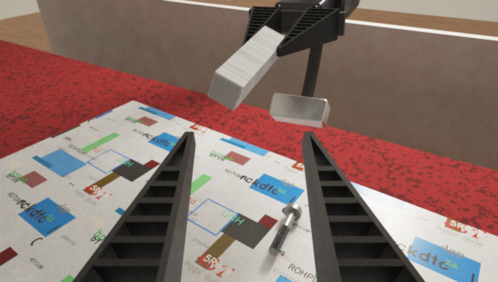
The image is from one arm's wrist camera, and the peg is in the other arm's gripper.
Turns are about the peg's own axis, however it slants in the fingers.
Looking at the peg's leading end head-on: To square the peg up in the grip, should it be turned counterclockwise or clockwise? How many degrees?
counterclockwise, 26°
